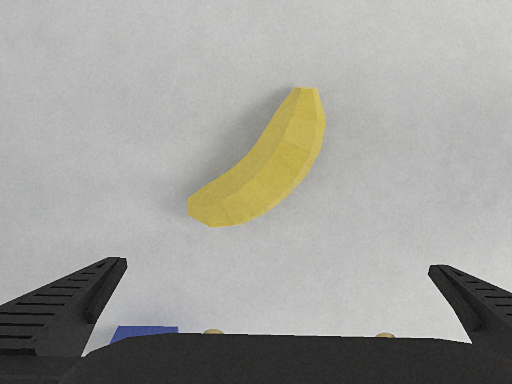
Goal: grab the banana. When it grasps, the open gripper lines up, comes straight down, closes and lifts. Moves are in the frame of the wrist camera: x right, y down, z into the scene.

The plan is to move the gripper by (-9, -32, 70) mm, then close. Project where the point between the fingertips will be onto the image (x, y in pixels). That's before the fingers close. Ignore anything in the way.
(253, 182)

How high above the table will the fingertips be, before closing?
6 mm

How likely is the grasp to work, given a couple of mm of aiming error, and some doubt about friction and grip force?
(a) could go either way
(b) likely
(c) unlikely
b

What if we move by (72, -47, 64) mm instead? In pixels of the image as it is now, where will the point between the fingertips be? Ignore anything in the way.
(404, 154)
